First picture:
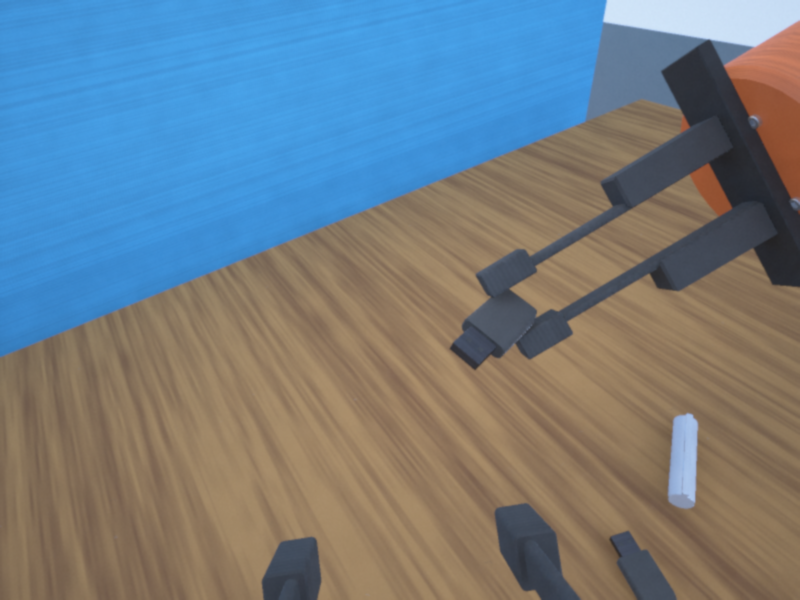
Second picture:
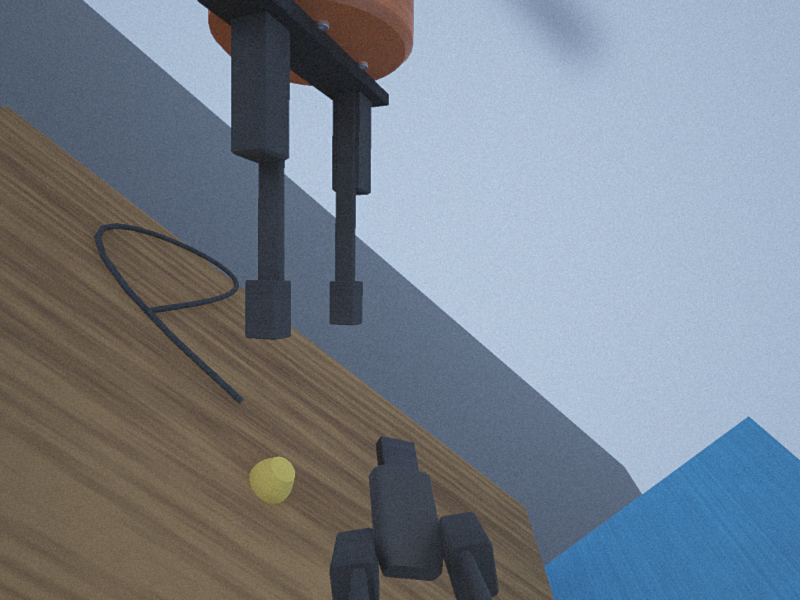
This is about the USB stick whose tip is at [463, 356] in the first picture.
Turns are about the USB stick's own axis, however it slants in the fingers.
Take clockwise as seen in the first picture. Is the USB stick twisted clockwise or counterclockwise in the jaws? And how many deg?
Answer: 29.4° counterclockwise
